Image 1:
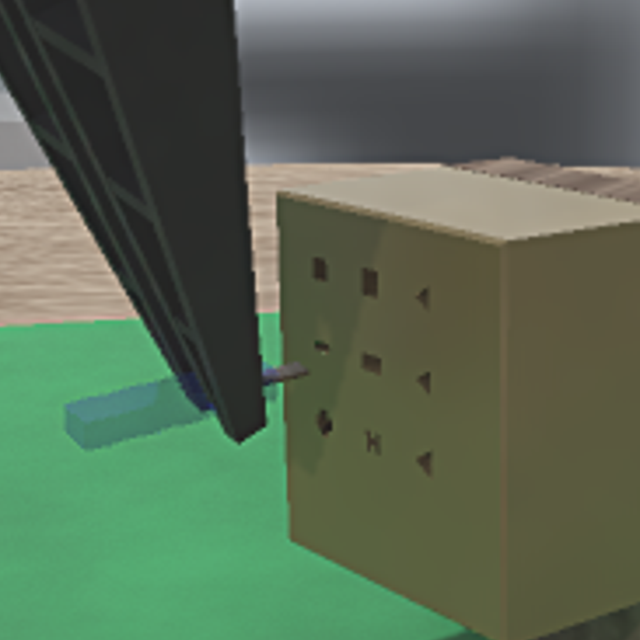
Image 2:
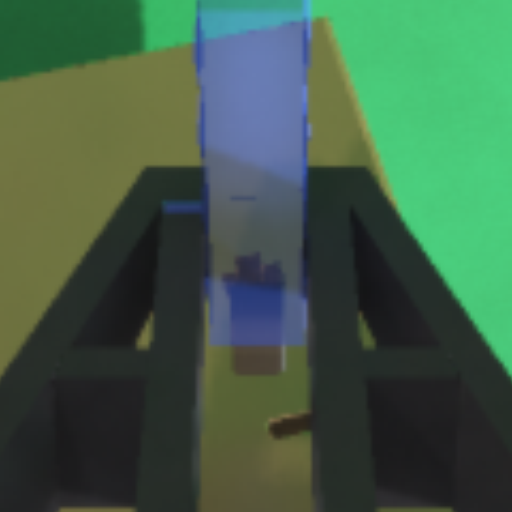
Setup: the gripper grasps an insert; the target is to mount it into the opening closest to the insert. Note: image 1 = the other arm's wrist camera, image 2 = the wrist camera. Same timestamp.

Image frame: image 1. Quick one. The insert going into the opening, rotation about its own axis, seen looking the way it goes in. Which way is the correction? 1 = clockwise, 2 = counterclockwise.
2

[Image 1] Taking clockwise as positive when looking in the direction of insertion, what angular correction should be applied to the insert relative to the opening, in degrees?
-14°

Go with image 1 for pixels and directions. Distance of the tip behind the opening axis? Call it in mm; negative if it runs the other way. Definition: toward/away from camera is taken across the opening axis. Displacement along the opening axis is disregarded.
-1.6

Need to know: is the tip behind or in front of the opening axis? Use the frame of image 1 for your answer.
In front

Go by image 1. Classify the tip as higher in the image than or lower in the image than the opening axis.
Lower

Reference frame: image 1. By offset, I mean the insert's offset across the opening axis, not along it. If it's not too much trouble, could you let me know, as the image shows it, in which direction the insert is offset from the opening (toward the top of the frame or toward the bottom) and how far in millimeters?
Toward the bottom of the frame, 2.7 mm

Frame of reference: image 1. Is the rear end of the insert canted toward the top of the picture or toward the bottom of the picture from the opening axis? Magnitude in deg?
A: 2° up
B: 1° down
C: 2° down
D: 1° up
C
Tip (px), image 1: (303, 368)
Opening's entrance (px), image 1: (321, 347)
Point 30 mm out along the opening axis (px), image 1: (155, 382)
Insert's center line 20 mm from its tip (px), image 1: (192, 396)
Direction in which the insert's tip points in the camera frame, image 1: [0.75, -0.29, 0.59]
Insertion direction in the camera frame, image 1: [0.76, -0.26, 0.60]
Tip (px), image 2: (258, 369)
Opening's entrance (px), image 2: (297, 423)
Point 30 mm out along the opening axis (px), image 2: (304, 178)
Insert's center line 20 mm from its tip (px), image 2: (255, 196)
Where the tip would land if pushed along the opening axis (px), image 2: (258, 406)
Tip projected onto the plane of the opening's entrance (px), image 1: (330, 362)
